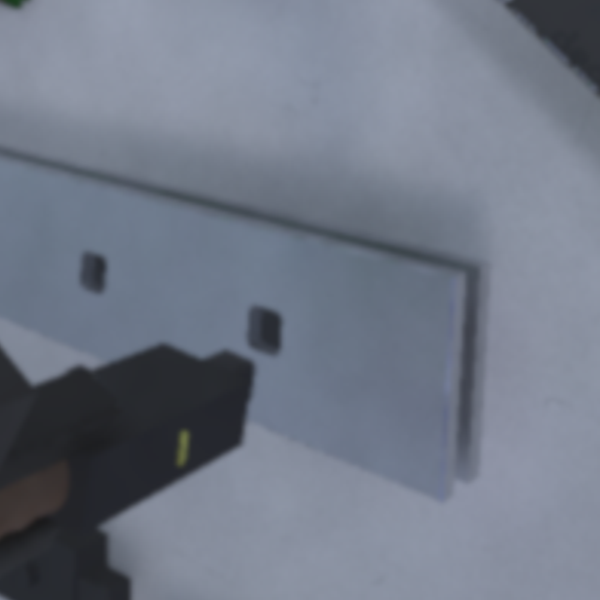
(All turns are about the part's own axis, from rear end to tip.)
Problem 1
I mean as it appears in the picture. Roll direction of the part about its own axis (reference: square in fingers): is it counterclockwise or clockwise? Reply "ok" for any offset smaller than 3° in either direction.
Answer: Counterclockwise
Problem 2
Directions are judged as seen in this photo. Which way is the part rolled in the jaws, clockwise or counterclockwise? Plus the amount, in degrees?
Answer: Counterclockwise, 23°
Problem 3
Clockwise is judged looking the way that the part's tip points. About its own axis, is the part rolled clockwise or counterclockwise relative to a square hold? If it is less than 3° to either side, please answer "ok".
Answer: Counterclockwise
